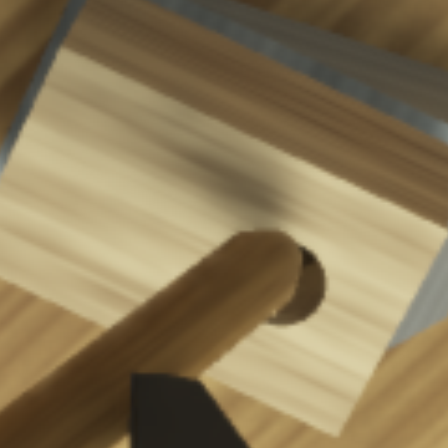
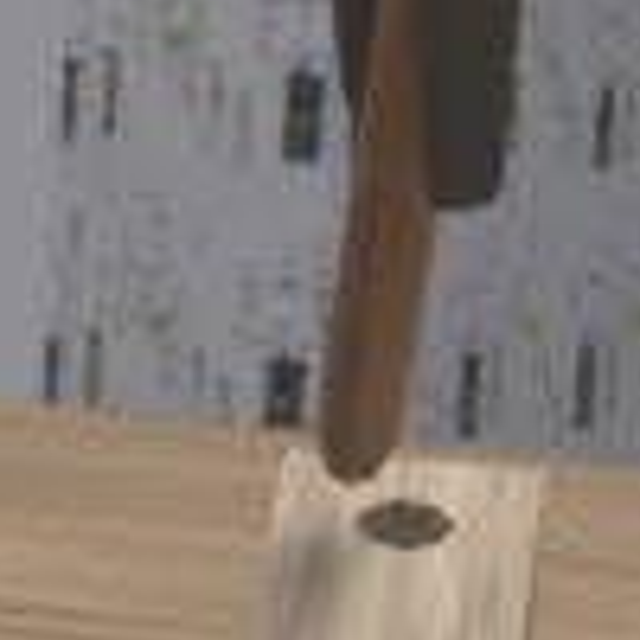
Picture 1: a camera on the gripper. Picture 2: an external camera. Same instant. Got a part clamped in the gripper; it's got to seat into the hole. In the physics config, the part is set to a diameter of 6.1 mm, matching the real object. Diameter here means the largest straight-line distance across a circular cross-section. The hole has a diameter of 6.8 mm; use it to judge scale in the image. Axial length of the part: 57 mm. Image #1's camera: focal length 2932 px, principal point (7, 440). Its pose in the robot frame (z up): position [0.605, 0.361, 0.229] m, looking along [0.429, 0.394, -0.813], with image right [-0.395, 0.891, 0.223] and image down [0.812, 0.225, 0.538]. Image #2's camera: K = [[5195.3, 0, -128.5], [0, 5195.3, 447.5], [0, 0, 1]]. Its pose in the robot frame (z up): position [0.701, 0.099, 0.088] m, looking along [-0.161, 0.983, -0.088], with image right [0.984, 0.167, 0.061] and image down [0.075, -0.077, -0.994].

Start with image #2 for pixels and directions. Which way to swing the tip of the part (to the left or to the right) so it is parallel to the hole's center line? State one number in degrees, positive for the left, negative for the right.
-5
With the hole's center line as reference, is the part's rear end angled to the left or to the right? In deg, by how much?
5 deg right
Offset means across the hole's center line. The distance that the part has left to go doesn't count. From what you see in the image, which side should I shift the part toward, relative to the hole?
The right
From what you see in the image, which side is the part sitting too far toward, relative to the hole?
The left
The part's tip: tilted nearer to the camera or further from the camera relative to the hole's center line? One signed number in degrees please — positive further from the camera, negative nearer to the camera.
16
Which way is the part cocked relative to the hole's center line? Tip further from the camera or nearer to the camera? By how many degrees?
16 deg further
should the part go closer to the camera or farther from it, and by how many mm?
farther from the camera, 1.3 mm
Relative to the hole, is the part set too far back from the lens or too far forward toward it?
Too far forward toward the lens, 1.3 mm.
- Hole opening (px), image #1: (280, 283)
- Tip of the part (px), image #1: (276, 256)
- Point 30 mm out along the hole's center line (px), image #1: (239, 445)
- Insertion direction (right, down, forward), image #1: [0.17, -0.39, 0.90]
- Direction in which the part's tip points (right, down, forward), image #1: [0.45, -0.35, 0.82]
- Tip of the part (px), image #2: (352, 463)
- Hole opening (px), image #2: (404, 524)
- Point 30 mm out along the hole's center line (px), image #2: (420, 136)
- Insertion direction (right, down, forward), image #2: [0.01, 0.87, 0.49]
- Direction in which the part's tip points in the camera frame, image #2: [-0.05, 0.69, 0.72]
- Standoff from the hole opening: 5.4 mm
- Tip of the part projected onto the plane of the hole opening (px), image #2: (349, 531)
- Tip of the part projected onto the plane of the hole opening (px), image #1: (282, 231)
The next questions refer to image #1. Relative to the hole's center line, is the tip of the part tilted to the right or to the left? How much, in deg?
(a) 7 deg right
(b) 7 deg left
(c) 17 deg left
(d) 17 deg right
d
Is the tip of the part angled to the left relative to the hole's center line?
No
